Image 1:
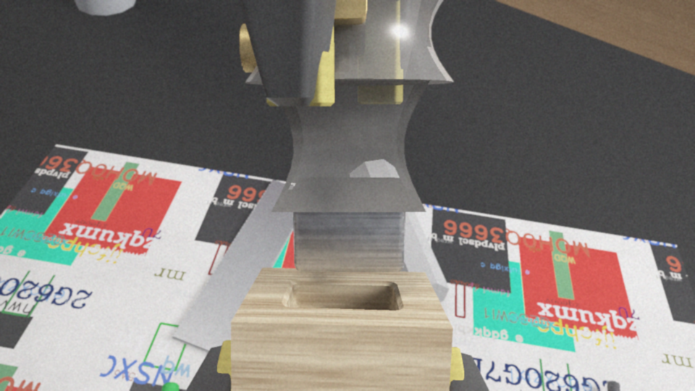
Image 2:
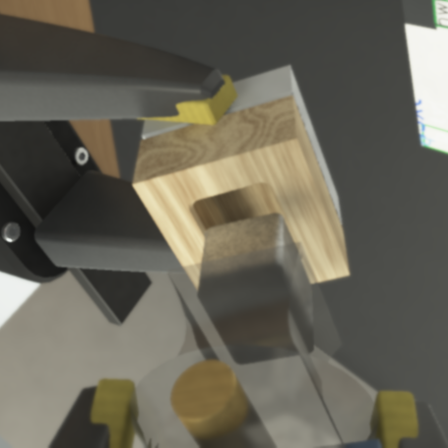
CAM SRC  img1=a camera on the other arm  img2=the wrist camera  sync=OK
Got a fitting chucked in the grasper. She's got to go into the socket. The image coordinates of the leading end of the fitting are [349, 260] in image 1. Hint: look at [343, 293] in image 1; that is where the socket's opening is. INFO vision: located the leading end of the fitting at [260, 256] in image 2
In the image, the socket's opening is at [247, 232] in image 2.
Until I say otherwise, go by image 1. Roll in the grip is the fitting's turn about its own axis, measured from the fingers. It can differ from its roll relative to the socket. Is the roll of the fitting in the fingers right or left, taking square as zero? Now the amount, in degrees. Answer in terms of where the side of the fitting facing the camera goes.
right, 20°
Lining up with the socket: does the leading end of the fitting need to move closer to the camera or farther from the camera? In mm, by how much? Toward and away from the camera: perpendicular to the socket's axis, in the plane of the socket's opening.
closer, 2.0 mm
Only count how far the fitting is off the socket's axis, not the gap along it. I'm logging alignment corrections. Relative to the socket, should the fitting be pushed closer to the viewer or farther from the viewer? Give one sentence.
It should be pushed closer to the viewer.
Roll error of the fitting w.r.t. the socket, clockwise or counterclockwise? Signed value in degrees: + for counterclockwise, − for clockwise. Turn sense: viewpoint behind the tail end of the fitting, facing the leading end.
-1
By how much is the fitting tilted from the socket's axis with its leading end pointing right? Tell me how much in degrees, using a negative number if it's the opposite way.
+2
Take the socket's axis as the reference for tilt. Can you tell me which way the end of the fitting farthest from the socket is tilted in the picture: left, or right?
Left
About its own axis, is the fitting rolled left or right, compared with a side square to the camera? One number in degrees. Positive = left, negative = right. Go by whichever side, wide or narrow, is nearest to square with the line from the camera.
+1
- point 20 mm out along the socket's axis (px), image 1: [346, 186]
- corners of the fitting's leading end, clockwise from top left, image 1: [303, 250], [396, 250], [402, 272], [296, 271]
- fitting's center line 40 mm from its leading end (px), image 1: [349, 38]
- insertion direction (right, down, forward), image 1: [-0.03, 0.99, 0.15]
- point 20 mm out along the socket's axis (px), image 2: [247, 321]
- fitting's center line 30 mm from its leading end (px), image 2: [254, 409]
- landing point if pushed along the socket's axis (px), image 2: [259, 233]
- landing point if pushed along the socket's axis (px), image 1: [348, 289]
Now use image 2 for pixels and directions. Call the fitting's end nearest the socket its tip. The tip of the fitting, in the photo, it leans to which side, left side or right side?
right
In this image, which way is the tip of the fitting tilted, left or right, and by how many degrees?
Right, 2 degrees
